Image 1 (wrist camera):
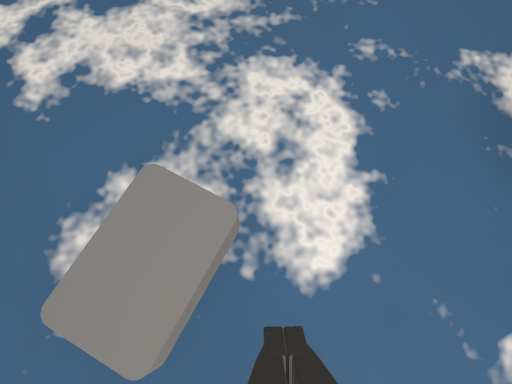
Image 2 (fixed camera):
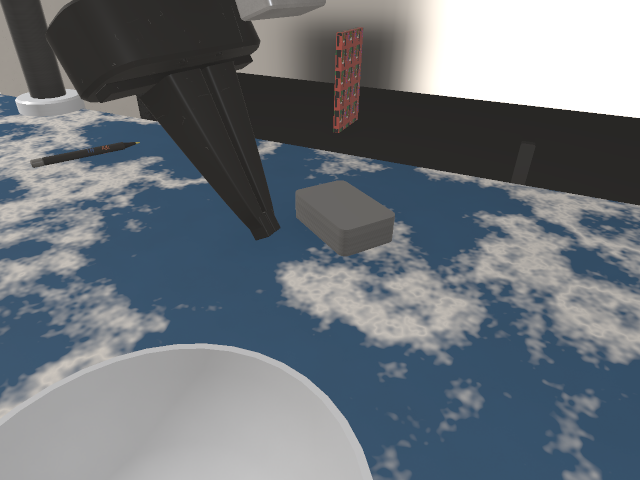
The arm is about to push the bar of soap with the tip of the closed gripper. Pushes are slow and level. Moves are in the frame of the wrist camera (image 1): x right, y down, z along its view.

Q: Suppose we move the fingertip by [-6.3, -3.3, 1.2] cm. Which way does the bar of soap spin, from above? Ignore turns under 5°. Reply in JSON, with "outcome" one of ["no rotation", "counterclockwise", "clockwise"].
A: {"outcome": "no rotation"}

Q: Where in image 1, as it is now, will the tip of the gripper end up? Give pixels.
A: [143, 258]
